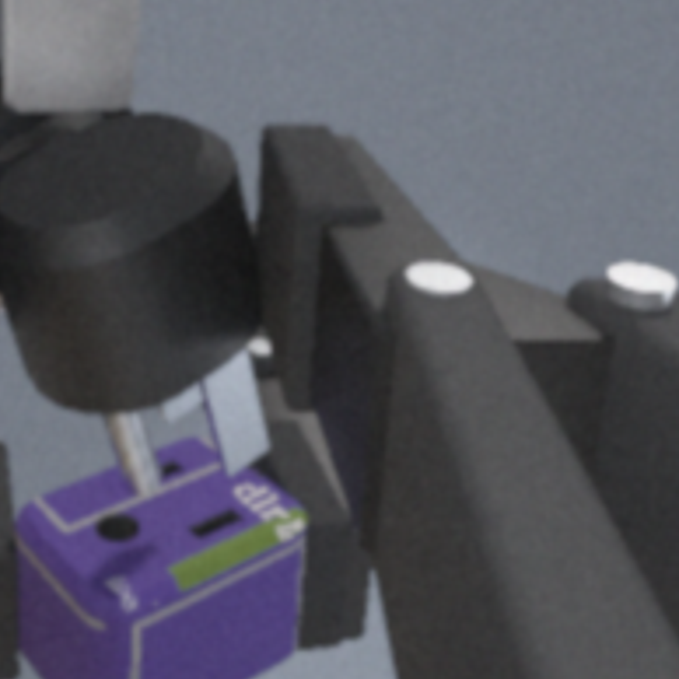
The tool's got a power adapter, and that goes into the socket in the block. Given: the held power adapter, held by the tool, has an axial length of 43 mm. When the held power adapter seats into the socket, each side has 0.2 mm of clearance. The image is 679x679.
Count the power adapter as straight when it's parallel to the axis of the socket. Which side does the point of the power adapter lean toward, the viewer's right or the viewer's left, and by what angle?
The viewer's right, 13.1°
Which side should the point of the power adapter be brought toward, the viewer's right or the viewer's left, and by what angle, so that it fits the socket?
The viewer's left, 13.1°
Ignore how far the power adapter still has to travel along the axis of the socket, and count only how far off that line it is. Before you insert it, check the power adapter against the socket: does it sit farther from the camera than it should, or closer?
Closer
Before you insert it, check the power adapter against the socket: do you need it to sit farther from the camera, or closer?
Farther
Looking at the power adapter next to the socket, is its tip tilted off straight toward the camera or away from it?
Its tip is tilted off away from the camera.
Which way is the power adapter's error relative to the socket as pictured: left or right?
Right
